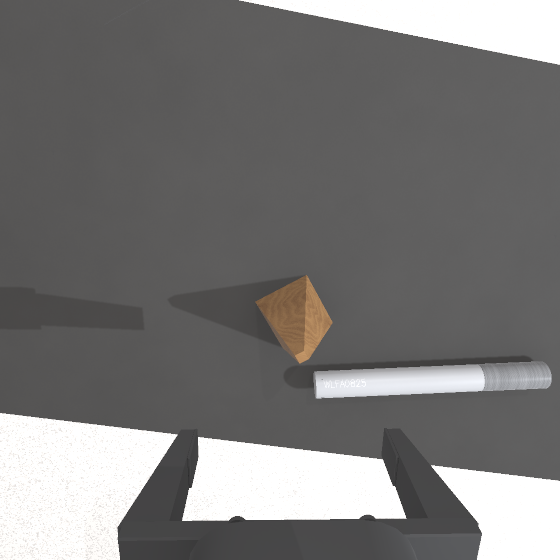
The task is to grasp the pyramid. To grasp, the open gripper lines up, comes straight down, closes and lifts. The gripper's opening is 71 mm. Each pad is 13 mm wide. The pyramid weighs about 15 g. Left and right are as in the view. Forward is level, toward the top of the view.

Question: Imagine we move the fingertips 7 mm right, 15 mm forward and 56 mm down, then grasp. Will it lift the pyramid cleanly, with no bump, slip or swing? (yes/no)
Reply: yes

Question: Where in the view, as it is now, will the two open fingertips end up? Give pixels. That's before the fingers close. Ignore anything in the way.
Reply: (228, 342) and (369, 342)

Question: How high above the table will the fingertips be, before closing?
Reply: 41 mm

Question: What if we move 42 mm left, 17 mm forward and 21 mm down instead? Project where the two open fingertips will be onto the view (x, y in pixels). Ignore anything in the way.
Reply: (101, 376) and (273, 376)

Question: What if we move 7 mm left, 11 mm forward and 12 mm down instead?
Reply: (183, 400) and (358, 400)

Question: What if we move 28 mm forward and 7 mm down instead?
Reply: (197, 367) and (382, 367)

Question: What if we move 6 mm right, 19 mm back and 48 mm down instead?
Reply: (226, 411) and (366, 410)

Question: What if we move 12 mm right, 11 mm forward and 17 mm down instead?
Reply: (232, 392) and (403, 392)

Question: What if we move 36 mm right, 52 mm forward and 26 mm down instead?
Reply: (288, 291) and (461, 292)

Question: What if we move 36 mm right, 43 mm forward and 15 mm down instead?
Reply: (290, 321) and (470, 322)

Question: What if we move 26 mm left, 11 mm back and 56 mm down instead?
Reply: (164, 389) and (302, 389)
